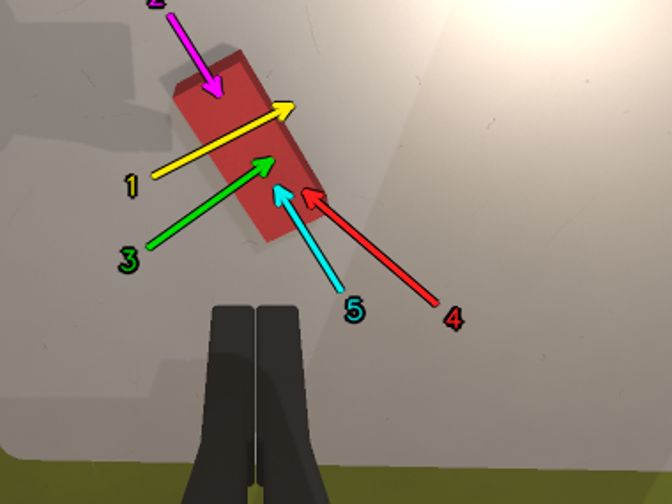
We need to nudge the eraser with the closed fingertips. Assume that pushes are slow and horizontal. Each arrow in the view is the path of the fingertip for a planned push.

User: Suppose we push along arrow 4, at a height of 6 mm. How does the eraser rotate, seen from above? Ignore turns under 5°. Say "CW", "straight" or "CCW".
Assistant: straight
